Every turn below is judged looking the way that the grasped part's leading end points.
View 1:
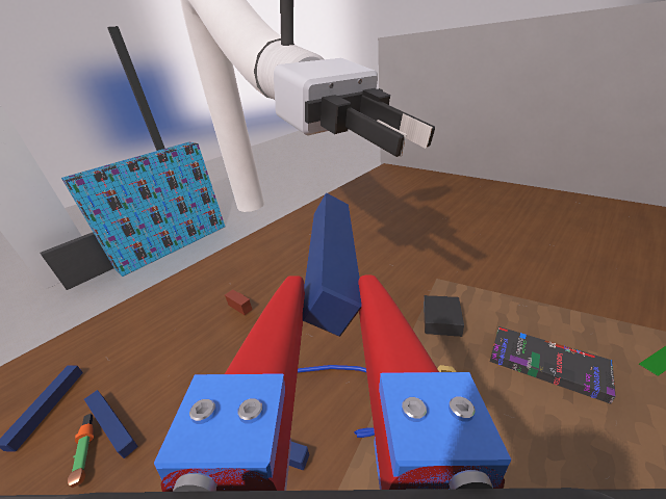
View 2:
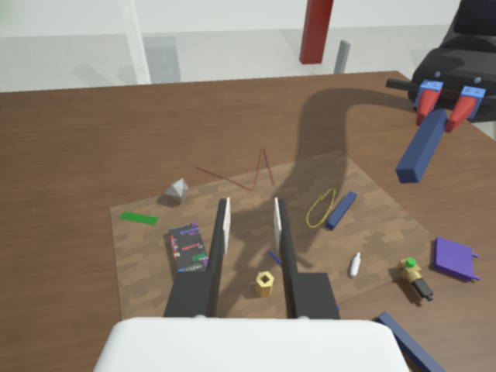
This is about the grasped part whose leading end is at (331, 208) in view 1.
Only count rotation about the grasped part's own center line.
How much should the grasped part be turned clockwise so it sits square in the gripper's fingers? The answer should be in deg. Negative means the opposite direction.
-29
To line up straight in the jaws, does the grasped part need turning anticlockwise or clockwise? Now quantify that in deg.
anticlockwise, 29°
